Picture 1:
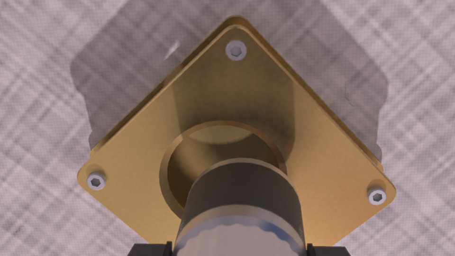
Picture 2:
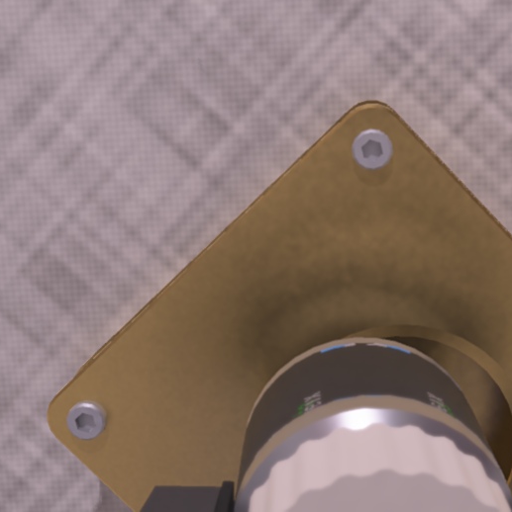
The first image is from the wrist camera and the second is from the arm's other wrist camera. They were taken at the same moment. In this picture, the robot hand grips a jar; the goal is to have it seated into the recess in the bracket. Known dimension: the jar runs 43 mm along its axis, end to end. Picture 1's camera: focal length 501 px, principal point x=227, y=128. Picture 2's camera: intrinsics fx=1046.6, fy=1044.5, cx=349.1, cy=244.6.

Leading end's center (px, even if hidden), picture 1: x=243, y=204
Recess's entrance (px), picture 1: x=223, y=179
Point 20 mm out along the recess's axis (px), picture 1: x=221, y=218
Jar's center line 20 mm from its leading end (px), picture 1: x=240, y=249
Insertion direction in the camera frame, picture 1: [0.01, -0.39, 0.92]
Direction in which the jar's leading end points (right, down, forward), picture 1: [0.07, -0.38, 0.92]
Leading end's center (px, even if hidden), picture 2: x=360, y=444
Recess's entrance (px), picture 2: x=401, y=450
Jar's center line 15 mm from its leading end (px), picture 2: x=367, y=491
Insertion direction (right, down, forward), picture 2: [0.01, -0.18, 0.98]
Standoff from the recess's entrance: 7.4 mm
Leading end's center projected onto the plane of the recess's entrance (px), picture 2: x=360, y=425
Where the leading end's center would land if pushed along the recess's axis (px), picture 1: x=243, y=191
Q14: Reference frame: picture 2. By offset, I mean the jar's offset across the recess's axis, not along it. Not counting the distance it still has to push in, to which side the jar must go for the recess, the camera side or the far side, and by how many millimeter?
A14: To the far side, 4.0 mm.
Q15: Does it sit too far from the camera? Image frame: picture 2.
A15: No.
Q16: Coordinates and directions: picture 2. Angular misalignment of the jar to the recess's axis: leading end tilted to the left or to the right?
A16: Left
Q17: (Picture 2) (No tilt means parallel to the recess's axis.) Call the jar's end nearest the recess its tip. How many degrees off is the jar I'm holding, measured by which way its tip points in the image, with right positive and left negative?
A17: -3°
